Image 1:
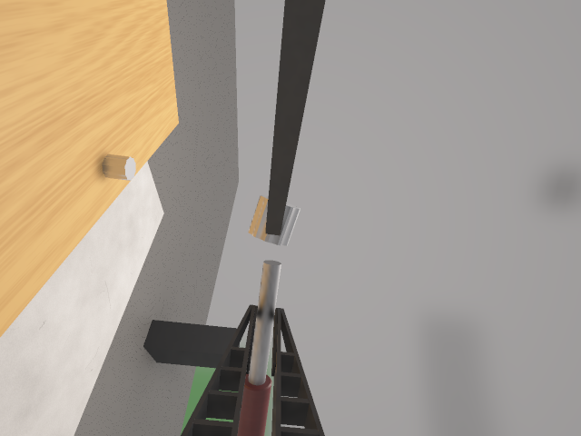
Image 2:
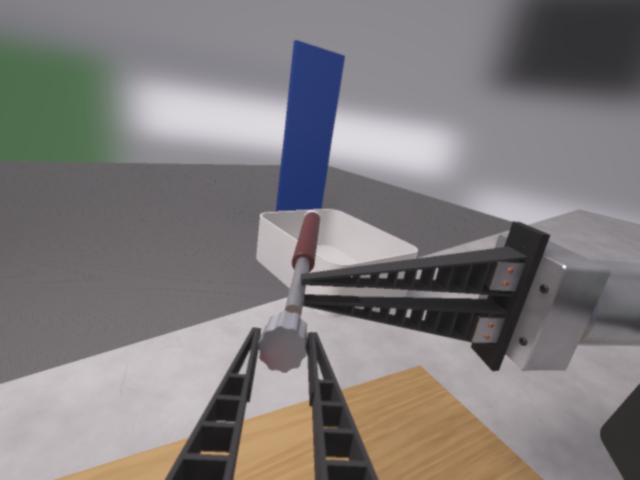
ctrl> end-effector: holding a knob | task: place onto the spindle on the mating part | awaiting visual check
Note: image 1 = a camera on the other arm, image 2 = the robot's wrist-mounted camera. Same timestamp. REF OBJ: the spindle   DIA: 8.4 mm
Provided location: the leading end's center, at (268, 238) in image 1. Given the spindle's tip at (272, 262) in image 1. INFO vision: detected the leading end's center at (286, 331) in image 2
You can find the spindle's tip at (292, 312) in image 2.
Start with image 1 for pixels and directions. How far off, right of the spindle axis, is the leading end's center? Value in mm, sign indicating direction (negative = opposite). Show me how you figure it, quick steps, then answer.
Leading end at (268, 238), spindle at (272, 262)
Gap along the axis ≈ 11.0 mm
Pushed straight on, it lands at (265, 261)
Its miss has a component of 7.4 px left
Scale that way ≈ 2.15 px/mm
Offset = 7.4 / 2.15 = 3.4 mm
Answer: -3.4
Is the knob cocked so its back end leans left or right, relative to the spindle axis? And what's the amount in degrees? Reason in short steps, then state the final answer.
Leading end at (268, 238)
10 mm back along its center line: (275, 217)
If it were straight, that would be at (271, 216)
The difference has a component of 4.3 px right
At about 2.18 px/mm, that's 4.3 / 2.18 = 2.0 mm
Its back end leans asin(2.0 / 10) = 12° that way, so its leading end points left
Answer: Right, 12°
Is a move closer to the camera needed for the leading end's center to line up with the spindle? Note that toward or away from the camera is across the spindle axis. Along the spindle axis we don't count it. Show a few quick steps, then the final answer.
Image 1: leading end at (268, 238), spindle at (272, 262)
Image 2: leading end at (286, 331), spindle at (292, 312)
Let g be the gap along the axis, d the offset away from image 1's camera, and s the offset to the right in image 1
s ≈ -3.4 mm
In image 1 it looks 11.0 mm out along the axis: 0.97 g + 0.26 d = 11.0
In image 2 it looks -1.0 mm across the axis (right is positive): -1.0 d - 0.06 s = -1.0
Solving: g = 11.0 mm, d = 1.2 mm
Answer: Yes
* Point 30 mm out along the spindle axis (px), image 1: (281, 198)
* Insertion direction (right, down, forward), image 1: [-0.14, 0.98, 0.12]
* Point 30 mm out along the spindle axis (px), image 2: (284, 352)
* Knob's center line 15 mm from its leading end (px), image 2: (282, 346)
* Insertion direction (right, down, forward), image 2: [0.04, -0.33, 0.94]
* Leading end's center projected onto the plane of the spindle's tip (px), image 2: (289, 318)
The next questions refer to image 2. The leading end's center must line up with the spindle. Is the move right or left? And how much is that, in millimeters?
Right, 1.0 mm
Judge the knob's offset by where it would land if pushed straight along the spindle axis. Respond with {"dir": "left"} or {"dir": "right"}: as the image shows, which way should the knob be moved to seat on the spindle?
{"dir": "right"}
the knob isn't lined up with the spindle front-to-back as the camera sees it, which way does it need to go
forward, toward the camera
